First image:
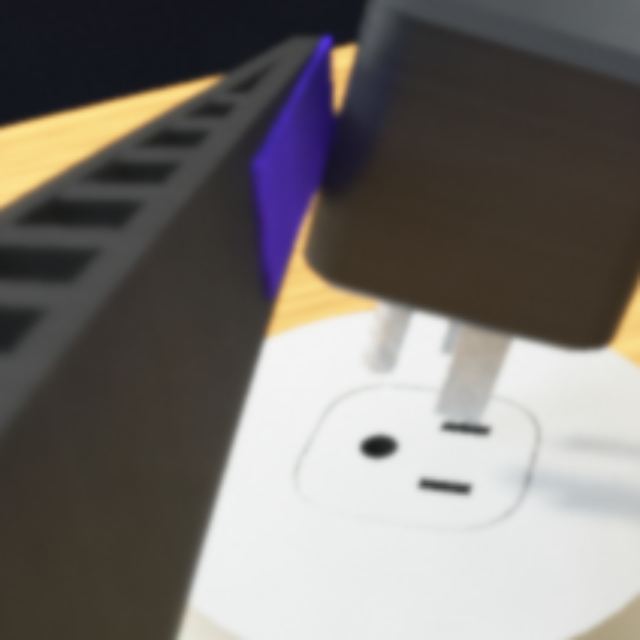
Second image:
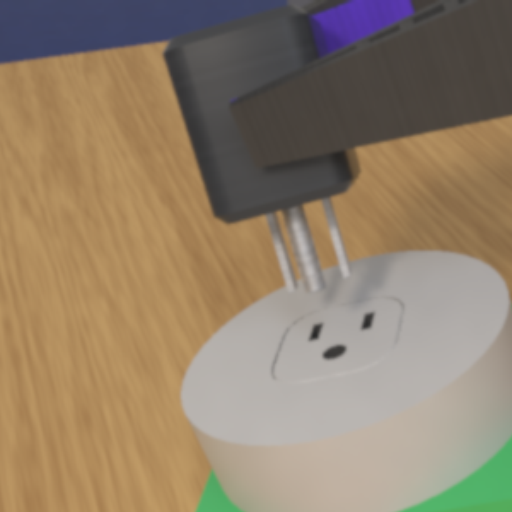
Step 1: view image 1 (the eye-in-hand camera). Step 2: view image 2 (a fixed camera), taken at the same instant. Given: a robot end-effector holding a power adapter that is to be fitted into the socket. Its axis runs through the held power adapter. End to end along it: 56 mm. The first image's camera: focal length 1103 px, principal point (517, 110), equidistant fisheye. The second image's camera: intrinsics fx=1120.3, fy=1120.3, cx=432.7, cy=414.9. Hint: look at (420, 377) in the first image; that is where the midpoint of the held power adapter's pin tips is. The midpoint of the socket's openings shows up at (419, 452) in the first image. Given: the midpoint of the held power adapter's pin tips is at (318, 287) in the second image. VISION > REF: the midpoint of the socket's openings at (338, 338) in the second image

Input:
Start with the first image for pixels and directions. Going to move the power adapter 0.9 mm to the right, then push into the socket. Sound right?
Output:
No. That move goes the wrong way. Swing the power adapter's back end 18° to the left and 5° away from the viewer, pivoting on its tip. Roll it 10° clockwise, as seen from its back end. Shift the power adapter 0.9 mm to the left. Then slide it straight in.

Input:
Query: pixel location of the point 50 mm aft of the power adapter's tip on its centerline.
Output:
(539, 38)

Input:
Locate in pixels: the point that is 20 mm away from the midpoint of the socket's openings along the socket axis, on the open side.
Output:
(411, 334)

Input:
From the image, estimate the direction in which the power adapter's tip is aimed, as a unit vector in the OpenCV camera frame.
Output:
[-0.30, 0.86, 0.40]

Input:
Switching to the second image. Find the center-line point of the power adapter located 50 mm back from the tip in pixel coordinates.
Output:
(251, 56)

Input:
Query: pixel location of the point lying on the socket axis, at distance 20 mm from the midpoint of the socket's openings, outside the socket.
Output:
(308, 261)

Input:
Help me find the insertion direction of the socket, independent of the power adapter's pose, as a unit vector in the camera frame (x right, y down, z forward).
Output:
[0.28, 0.79, 0.54]

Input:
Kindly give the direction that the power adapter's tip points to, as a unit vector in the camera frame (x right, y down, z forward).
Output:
[0.26, 0.93, 0.26]

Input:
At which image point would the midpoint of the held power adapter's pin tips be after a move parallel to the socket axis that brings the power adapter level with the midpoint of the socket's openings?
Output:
(338, 336)

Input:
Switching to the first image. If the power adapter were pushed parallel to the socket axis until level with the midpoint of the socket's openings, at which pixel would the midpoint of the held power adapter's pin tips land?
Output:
(425, 452)
